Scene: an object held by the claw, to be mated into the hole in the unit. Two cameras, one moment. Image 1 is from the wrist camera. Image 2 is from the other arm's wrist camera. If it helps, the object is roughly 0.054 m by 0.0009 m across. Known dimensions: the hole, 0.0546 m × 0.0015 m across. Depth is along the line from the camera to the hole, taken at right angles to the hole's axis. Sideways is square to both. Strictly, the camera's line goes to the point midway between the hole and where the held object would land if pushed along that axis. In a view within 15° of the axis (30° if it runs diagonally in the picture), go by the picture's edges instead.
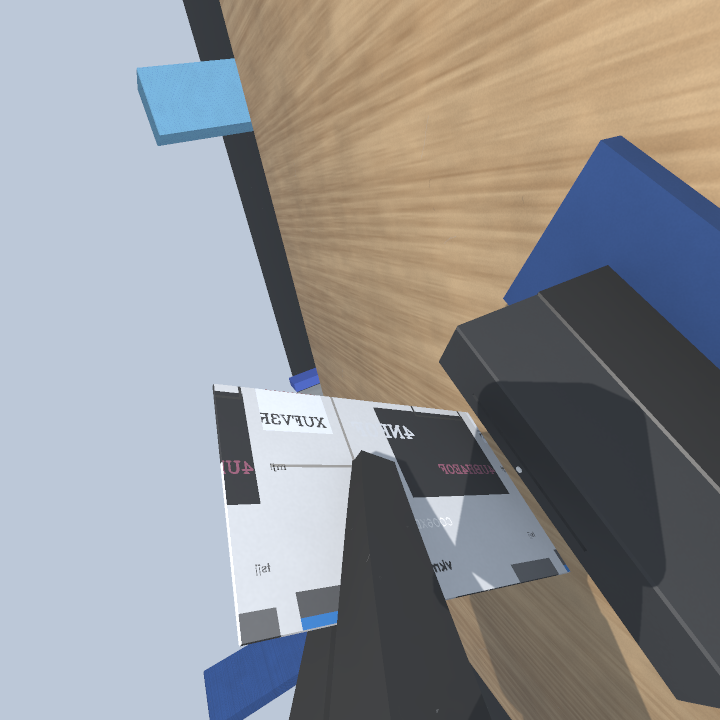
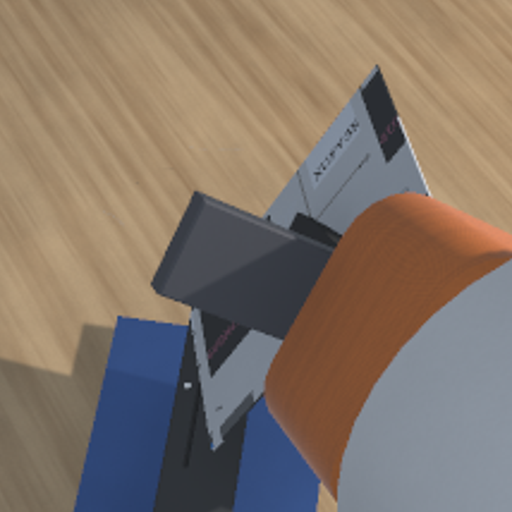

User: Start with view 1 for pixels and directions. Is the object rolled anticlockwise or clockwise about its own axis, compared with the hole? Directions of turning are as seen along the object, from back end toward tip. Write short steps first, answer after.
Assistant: Across its tip, its midline runs from [469, 416] to [566, 566]
Matched to the hole, that would run from [479, 407] to [551, 573]
So it's rolled about 12° anticlockwise
So: anticlockwise
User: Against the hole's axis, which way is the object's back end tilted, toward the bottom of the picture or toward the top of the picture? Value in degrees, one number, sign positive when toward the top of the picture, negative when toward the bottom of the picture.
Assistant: 17
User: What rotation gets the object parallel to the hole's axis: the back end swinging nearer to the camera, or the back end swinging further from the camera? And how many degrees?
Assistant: 26 deg further
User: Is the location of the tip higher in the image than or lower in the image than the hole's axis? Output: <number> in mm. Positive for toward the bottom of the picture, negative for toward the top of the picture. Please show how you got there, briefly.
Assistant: Tip at [511, 481], hole at [524, 465]
Gap along the axis ≈ 7.1 mm
Pushed straight in, it lands at [528, 471]
Its miss has a component of 6.6 px toward the bottom of the picture
Scale that way ≈ 3.54 px/mm
Offset = 6.6 / 3.54 = 1.9 mm
So: 1.9
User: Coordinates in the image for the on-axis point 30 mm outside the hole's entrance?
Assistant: [446, 510]
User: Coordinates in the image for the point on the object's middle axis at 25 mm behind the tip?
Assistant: [451, 482]
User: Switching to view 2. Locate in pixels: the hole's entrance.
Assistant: [199, 387]
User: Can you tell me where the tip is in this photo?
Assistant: [200, 379]
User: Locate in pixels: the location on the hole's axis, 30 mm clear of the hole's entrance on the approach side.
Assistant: [208, 324]
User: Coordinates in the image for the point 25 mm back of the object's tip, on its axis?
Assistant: [250, 318]
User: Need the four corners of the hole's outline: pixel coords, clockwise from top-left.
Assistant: [210, 315], [214, 315], [188, 465], [182, 464]
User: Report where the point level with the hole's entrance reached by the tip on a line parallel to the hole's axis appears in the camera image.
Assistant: [199, 392]
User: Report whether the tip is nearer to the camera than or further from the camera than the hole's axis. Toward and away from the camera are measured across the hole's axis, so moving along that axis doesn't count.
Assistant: nearer
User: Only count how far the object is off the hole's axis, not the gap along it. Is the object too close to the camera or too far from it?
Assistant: Too close
